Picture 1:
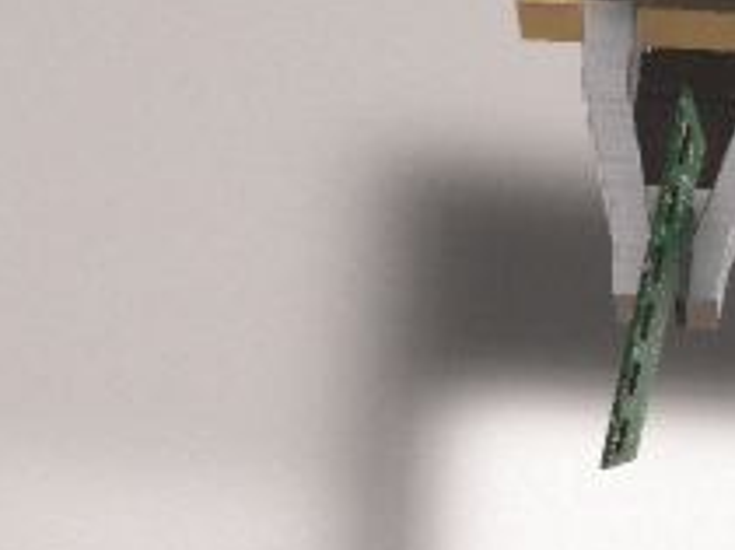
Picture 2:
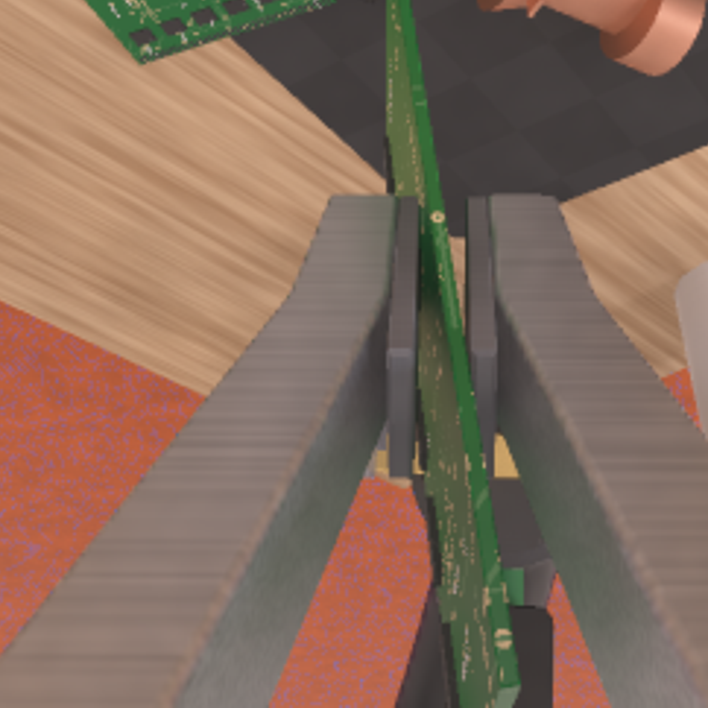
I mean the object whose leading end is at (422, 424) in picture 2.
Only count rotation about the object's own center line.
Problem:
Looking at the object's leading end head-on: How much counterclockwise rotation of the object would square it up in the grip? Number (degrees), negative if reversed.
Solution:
8

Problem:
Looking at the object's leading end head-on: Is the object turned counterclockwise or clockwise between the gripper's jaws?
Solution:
clockwise
